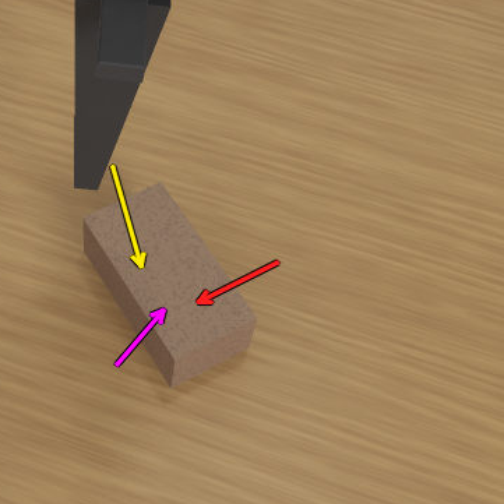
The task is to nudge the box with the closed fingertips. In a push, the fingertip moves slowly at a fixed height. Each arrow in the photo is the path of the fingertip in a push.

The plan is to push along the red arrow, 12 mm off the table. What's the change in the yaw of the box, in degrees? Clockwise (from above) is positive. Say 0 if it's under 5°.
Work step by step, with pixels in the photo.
The push goes from [277, 262] to [198, 301].
In the photo, it goes mostly left.
The center of mass is at [165, 282].
The push's line passes below the center of mass.
Pushing left, below the center of mass, turns it clockwise.
Answer: 20
